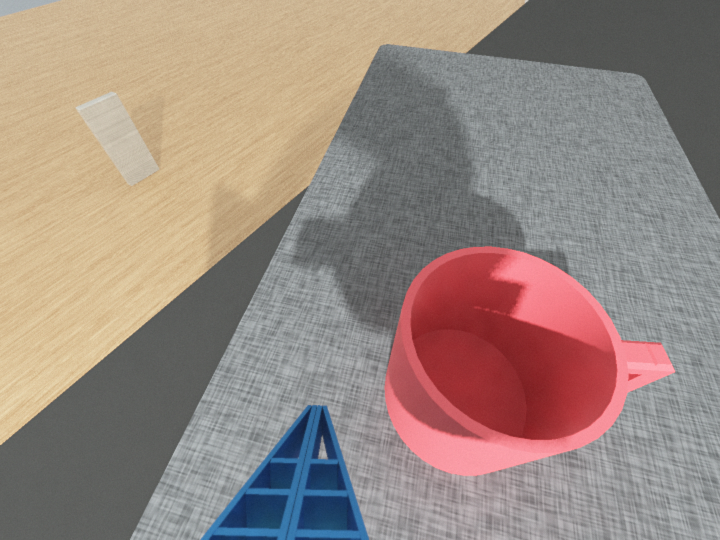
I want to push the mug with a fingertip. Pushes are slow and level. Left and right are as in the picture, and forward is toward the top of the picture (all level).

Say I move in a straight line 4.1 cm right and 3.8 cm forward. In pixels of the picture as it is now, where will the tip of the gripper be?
[420, 323]

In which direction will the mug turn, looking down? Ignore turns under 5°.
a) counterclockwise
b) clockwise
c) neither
b

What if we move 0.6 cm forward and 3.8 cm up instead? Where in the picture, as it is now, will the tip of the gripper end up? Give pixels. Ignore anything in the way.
[307, 366]
